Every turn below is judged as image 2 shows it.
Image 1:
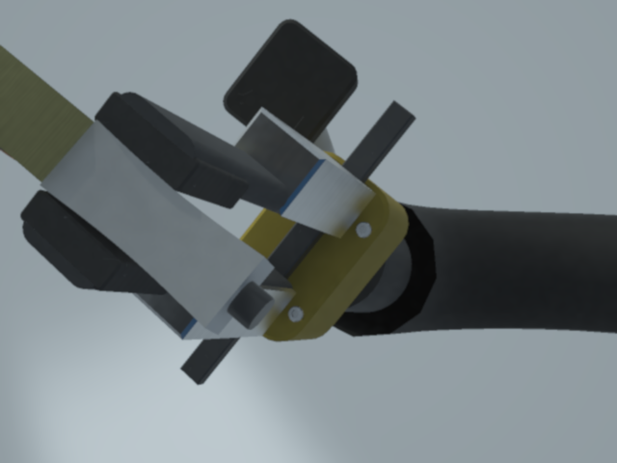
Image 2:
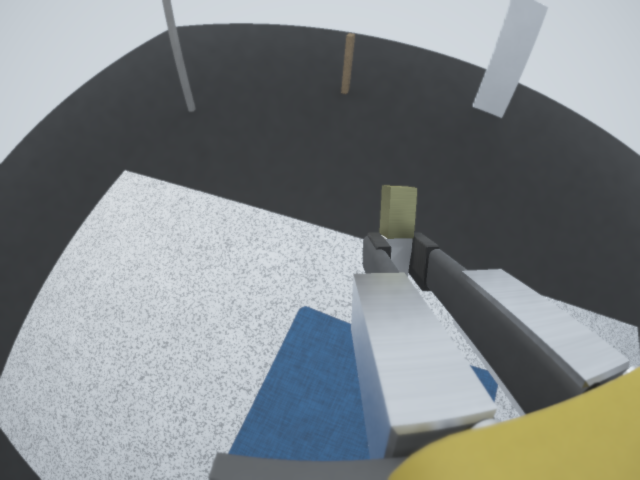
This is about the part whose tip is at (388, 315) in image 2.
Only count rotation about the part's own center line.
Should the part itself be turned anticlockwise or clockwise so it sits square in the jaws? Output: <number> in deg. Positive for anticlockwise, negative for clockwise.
-10

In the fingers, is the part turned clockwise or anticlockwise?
anticlockwise
